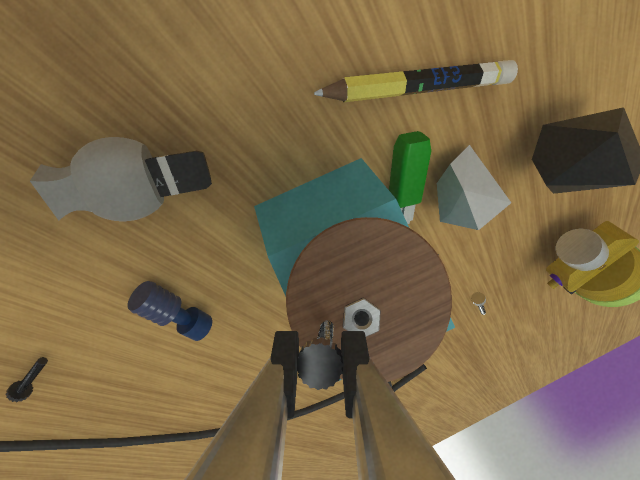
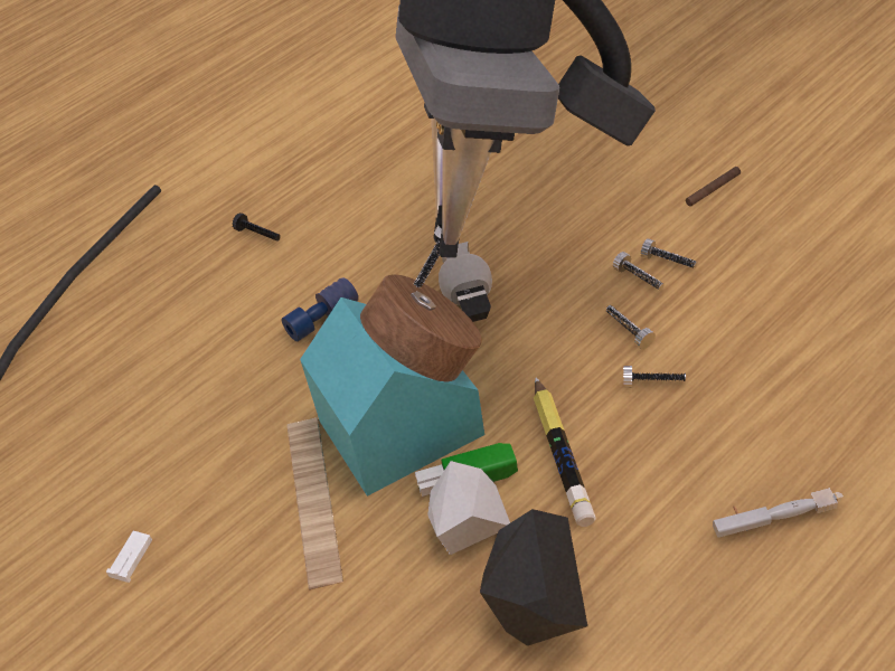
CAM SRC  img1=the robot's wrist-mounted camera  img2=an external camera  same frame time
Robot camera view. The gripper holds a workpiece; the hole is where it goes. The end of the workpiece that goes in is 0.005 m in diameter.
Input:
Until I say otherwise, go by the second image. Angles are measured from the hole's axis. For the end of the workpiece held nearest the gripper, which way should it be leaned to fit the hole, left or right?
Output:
right

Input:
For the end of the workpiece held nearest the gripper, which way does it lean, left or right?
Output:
left

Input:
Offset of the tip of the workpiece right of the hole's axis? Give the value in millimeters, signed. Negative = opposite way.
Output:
-7

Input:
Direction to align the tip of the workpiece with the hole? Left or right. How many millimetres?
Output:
Right, 7 mm

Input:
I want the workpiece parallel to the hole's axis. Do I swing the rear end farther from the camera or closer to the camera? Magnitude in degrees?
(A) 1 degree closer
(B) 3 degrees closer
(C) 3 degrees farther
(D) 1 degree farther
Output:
B

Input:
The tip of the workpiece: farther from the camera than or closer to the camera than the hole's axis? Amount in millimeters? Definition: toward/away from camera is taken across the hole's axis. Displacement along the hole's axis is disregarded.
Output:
Farther, 11 mm

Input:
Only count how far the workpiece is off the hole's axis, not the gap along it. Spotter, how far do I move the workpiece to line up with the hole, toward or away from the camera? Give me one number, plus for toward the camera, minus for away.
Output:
+11 mm

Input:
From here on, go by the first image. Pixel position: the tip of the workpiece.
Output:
[327, 327]

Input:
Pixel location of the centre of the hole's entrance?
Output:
[362, 319]

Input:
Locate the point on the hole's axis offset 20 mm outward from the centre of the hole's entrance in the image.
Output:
[370, 333]

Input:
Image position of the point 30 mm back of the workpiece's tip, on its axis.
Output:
[320, 360]

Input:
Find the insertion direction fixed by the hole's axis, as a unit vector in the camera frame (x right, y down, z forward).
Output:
[0.00, 0.03, 1.00]

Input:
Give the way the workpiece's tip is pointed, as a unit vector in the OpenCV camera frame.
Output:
[0.08, -0.03, 1.00]

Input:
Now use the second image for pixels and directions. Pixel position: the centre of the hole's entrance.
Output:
[424, 299]

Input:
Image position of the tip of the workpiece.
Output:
[417, 285]

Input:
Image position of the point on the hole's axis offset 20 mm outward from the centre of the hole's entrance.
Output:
[445, 268]

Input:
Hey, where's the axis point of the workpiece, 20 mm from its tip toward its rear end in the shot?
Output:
[435, 253]

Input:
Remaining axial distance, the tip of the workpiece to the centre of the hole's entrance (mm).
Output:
0 mm

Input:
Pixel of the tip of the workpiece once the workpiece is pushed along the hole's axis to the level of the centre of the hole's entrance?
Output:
[416, 286]

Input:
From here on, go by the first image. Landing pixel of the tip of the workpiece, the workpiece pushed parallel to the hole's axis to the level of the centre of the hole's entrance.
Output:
[327, 326]
